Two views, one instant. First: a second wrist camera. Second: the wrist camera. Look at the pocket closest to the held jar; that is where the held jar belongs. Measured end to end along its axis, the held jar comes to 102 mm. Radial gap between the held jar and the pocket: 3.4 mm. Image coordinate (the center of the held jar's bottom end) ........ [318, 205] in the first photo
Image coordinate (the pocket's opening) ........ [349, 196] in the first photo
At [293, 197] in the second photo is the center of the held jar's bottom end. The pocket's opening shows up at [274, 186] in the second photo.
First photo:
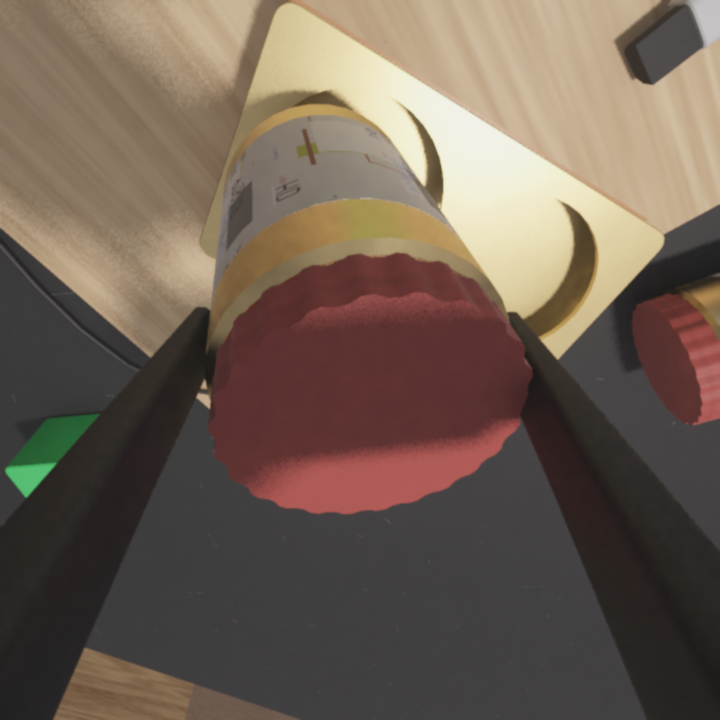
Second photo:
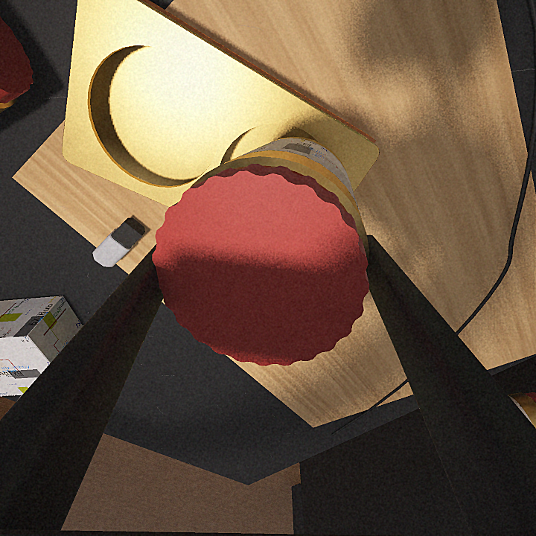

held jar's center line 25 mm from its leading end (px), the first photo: [327, 238]
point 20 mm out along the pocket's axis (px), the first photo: [348, 212]
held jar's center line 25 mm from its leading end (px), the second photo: [288, 208]
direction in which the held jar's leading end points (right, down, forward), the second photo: [0.18, -0.45, 0.87]
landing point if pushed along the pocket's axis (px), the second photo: [291, 187]
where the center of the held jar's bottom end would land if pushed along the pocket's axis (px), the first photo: [321, 193]
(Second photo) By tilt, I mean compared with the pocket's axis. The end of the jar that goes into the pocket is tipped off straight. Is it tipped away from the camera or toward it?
away
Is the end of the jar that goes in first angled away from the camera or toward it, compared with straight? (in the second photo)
away
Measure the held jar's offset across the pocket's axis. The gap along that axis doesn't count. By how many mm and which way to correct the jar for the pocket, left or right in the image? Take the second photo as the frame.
10.4 mm left
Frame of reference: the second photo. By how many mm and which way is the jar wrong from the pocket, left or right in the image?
10.4 mm right
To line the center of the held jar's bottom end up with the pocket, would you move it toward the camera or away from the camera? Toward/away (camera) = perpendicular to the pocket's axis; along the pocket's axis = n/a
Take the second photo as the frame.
toward
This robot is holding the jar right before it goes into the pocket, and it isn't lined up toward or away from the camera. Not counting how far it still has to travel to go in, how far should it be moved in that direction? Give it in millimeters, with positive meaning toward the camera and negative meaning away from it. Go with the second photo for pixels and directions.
+2.3 mm
